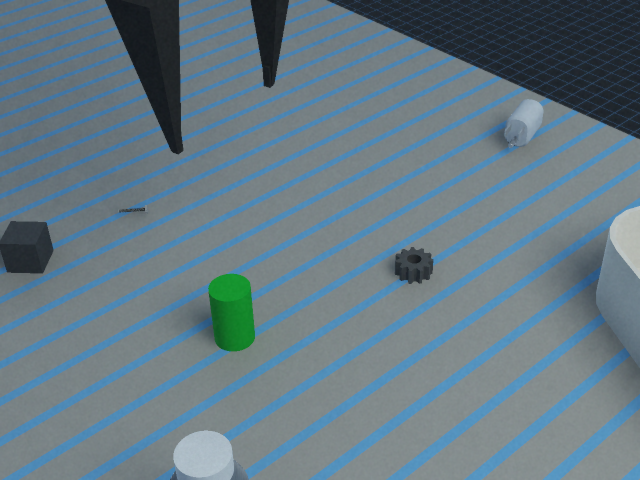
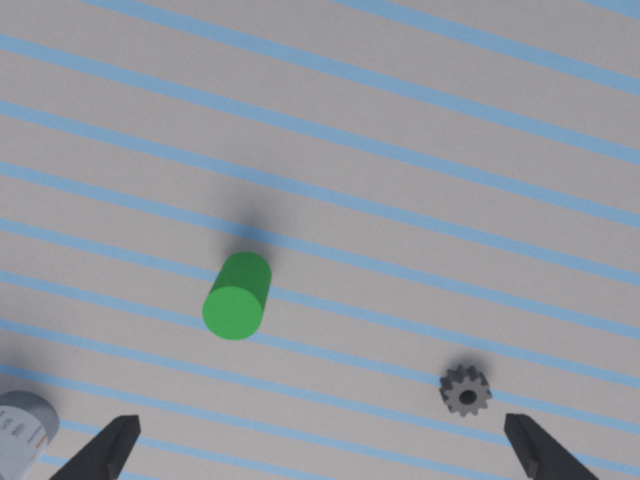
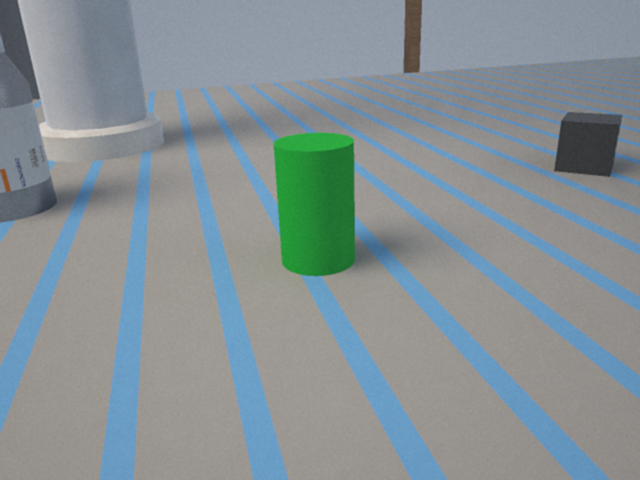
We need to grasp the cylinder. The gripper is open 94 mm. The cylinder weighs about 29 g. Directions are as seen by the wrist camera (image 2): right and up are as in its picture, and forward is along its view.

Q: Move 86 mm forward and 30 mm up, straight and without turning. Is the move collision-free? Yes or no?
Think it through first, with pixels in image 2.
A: Path of the gripper's tip: (322, 421) to (321, 279)
Height above the table: 154 mm to 63 mm
Nothing is in the way.
Answer: Yes

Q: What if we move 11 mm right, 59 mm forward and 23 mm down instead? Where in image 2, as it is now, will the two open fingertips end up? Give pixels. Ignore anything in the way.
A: (227, 423) and (474, 422)

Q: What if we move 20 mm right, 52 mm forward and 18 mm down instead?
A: (248, 417) and (504, 416)

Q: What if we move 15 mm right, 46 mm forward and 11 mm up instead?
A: (231, 343) and (496, 342)
